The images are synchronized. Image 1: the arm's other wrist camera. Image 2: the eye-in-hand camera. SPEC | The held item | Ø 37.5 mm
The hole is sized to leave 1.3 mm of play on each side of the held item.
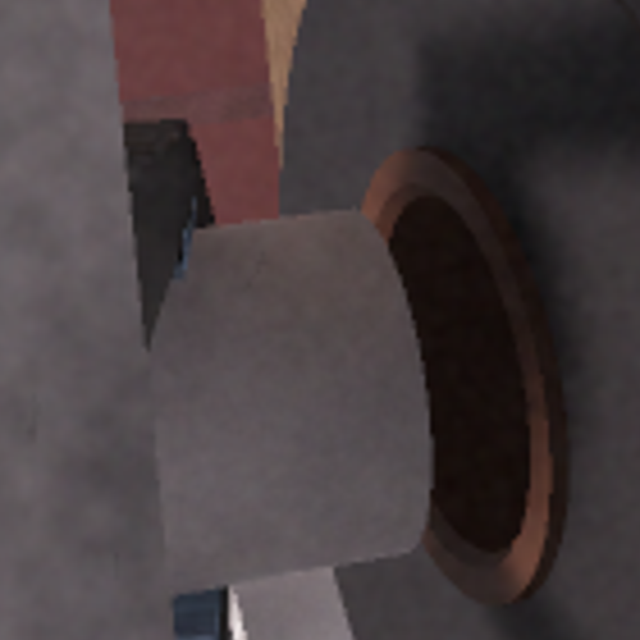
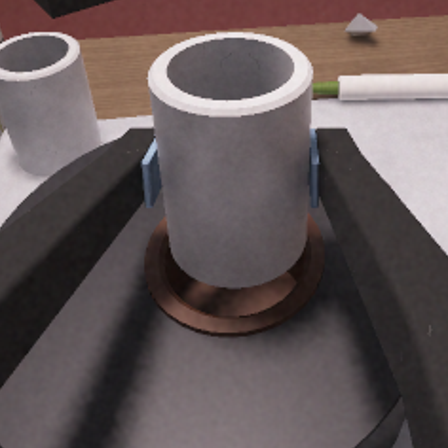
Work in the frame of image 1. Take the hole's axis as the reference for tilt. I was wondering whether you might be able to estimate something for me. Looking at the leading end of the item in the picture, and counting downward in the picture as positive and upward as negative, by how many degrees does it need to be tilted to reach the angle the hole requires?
-2.0°

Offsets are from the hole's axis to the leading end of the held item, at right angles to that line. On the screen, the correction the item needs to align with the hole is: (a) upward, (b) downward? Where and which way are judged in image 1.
(b) downward

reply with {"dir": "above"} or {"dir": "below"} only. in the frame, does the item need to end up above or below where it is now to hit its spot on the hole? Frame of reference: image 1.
{"dir": "below"}

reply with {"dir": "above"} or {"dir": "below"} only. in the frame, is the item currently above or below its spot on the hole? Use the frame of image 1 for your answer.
{"dir": "above"}

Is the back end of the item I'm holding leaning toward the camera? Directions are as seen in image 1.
No.

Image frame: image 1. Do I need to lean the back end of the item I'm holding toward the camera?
Yes.

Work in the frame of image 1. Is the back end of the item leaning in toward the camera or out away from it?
away

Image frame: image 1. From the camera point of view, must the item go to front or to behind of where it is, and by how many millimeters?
To behind, 1 mm

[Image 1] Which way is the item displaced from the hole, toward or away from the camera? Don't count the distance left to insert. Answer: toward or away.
toward
